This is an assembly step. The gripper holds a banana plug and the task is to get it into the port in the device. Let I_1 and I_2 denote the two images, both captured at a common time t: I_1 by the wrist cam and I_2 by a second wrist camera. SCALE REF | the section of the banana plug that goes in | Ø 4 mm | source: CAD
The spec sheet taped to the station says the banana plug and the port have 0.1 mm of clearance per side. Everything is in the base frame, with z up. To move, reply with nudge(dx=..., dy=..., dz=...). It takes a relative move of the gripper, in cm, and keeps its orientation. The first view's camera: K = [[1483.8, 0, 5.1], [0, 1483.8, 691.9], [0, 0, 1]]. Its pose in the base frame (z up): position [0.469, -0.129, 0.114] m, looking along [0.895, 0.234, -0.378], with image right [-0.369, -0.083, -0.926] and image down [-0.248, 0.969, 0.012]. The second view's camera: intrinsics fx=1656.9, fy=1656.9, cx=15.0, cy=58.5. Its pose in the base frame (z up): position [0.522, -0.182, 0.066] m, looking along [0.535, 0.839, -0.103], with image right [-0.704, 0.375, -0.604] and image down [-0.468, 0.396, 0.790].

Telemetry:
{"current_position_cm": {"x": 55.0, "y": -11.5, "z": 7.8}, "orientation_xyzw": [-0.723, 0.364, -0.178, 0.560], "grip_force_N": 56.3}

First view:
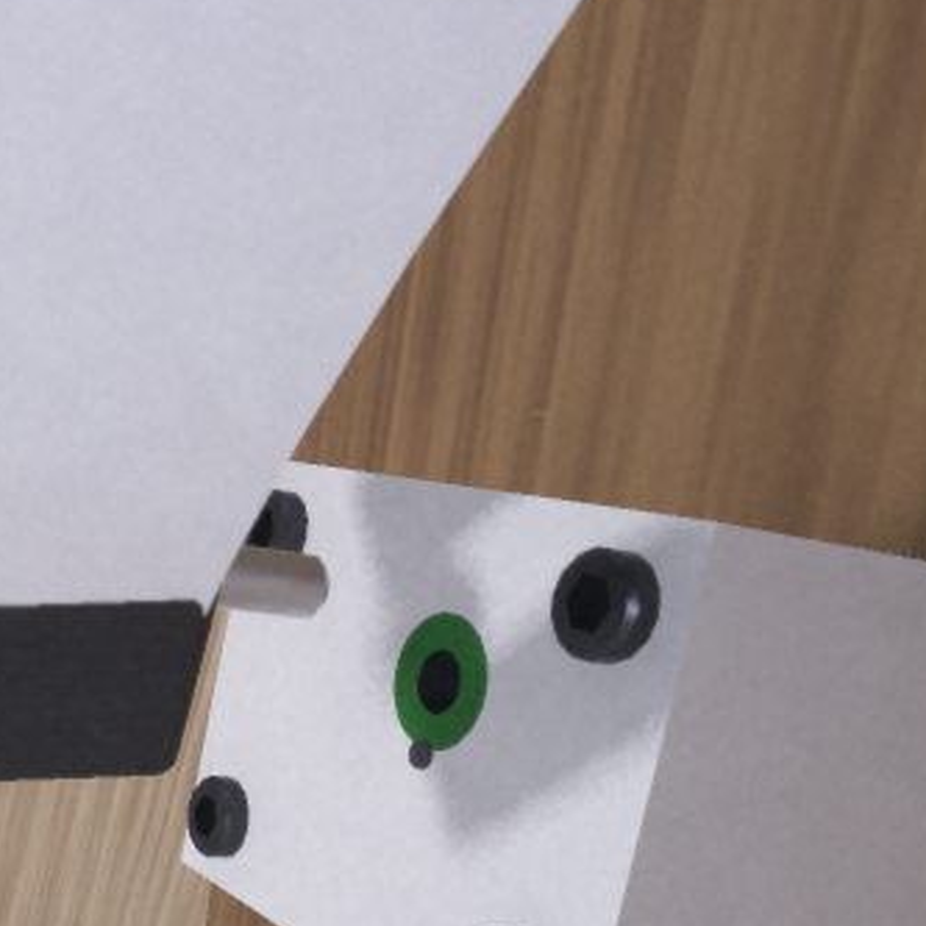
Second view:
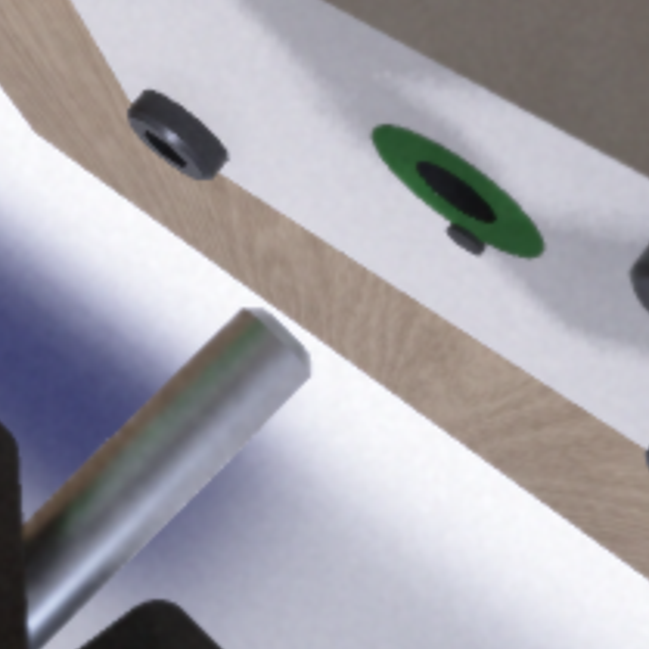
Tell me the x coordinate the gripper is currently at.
55.0
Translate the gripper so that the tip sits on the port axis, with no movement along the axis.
nudge(dx=0.0, dy=0.5, dz=0.1)
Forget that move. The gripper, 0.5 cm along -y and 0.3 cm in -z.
nudge(dx=0.0, dy=-0.5, dz=-0.3)
